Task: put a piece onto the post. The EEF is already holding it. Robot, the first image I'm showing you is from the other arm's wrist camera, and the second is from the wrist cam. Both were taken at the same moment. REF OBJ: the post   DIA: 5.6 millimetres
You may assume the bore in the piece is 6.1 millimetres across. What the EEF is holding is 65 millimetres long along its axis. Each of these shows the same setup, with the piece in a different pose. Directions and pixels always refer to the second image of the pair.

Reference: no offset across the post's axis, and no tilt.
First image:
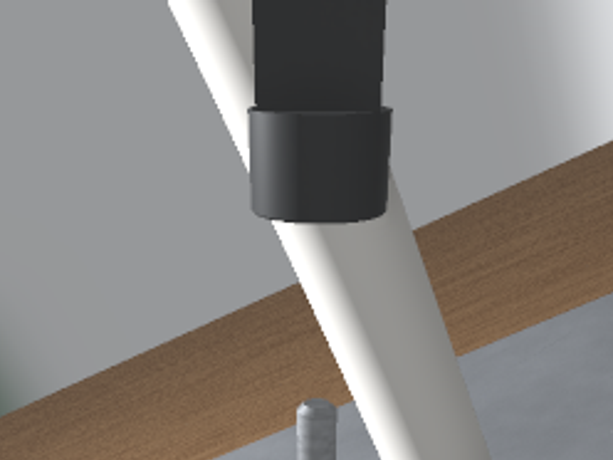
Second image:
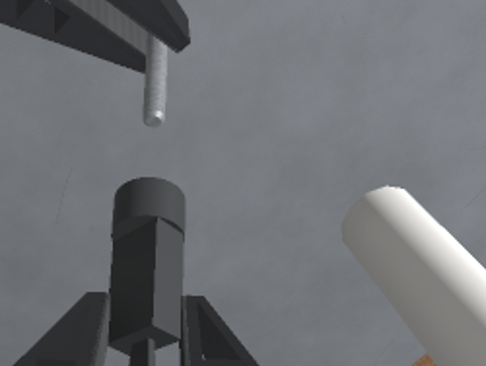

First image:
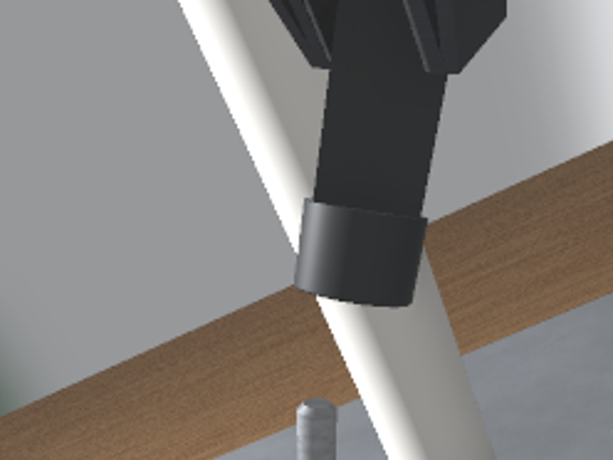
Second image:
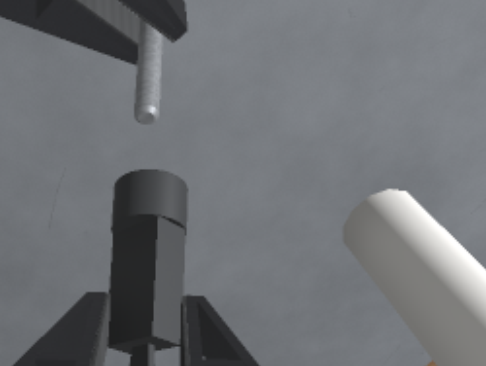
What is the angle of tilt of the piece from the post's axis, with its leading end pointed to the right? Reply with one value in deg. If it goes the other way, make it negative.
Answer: 0

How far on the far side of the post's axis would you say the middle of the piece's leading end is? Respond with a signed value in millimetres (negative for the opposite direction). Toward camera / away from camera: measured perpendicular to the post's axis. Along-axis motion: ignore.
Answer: 8

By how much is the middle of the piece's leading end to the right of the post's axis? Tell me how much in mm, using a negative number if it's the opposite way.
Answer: 2

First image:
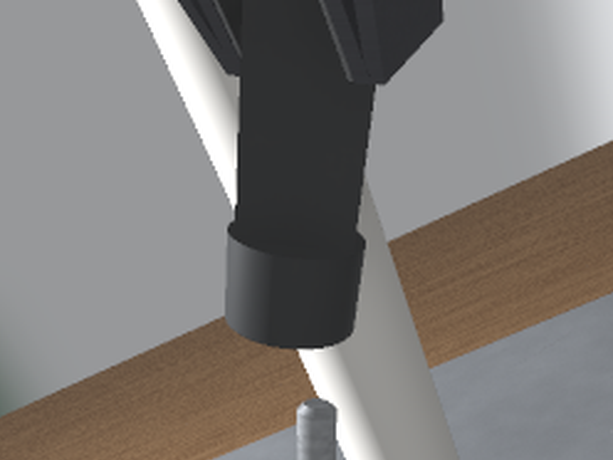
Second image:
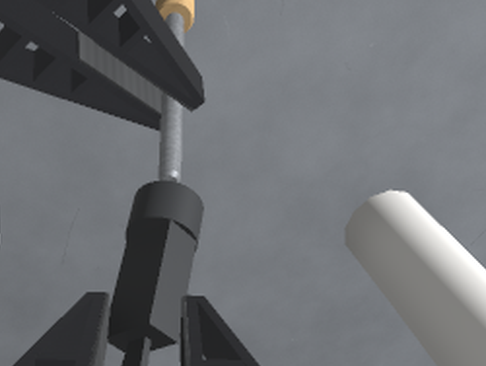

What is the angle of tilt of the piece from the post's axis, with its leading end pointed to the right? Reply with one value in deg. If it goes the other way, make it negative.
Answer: 8

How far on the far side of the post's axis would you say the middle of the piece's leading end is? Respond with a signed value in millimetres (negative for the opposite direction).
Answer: -5

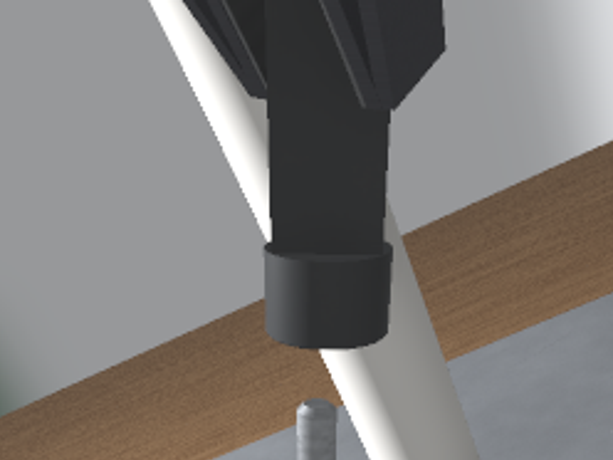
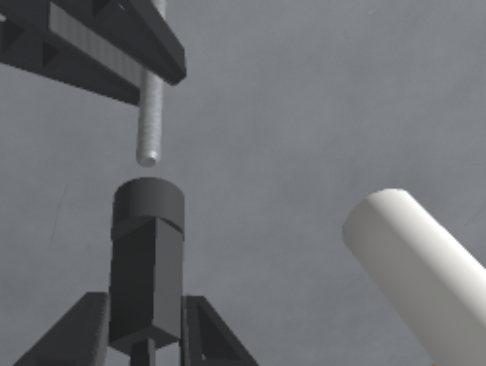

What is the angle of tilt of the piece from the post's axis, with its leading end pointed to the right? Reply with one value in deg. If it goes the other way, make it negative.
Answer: 0

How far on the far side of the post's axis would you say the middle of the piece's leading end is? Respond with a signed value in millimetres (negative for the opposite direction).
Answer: 2

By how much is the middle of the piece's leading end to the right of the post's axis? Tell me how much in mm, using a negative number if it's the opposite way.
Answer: 1

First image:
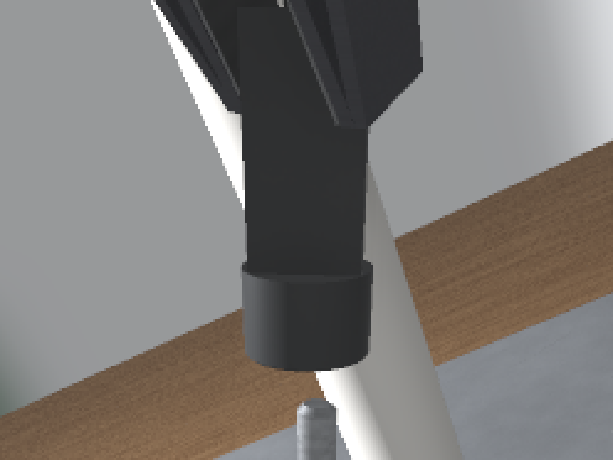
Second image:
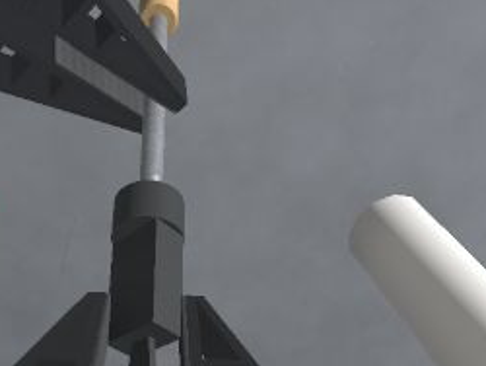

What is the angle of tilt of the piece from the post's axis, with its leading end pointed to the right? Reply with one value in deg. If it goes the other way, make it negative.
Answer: 0

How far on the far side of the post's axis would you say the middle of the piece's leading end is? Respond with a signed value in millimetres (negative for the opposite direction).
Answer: -2

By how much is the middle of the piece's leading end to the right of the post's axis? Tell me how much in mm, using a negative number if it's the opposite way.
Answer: 0

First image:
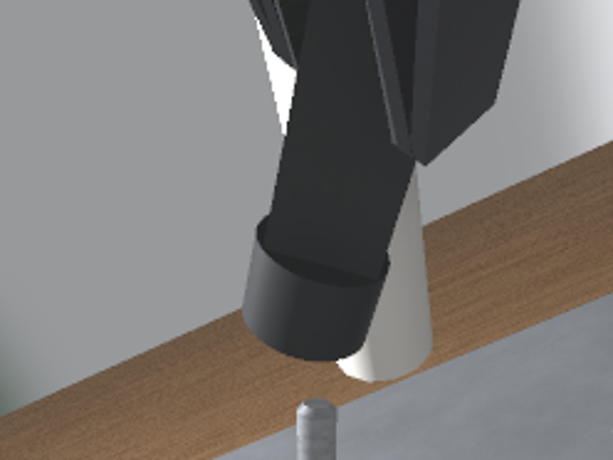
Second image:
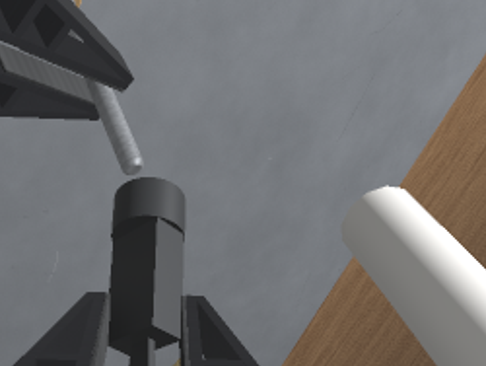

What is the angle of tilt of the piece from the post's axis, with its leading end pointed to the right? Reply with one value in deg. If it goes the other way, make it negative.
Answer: 20

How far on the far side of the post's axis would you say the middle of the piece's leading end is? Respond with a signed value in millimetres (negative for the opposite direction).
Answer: -2
